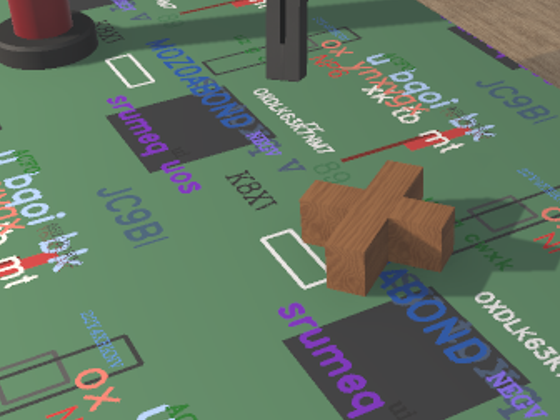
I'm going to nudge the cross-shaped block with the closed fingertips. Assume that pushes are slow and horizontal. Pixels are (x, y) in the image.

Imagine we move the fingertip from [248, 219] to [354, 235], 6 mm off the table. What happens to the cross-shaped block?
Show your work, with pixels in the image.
In the image, it goes mostly right.
The center of mass is at [376, 225]. Projected to the push's height, it's at [377, 238].
The push's line passes through the center of mass.
Pushing right, through the center of mass, slides it with almost no turn.
Answer: It slides along with almost no turn.
